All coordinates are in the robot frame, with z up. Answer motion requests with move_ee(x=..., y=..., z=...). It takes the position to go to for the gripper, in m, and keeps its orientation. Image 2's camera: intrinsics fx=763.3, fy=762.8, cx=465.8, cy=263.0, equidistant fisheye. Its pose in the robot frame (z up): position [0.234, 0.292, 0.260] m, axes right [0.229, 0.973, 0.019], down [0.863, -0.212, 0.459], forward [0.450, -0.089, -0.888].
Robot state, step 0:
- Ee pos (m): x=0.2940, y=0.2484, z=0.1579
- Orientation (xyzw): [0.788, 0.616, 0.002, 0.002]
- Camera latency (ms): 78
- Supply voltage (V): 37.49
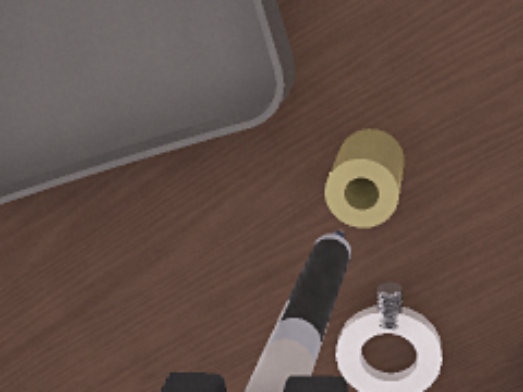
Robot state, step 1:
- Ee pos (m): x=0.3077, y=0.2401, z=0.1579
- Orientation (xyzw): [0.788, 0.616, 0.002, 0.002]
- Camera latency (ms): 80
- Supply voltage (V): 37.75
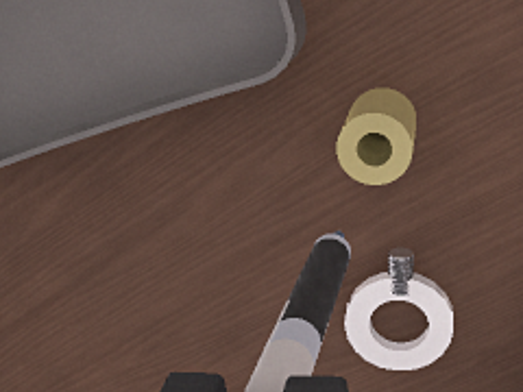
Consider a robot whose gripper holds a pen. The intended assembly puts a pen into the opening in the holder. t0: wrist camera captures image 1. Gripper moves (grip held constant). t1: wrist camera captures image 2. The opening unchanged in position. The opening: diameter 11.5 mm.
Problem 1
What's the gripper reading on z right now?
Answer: 0.1579 m
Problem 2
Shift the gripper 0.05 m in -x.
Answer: move_ee(x=0.2577, y=0.2401, z=0.1579)
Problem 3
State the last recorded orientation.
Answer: [0.788, 0.616, 0.002, 0.002]
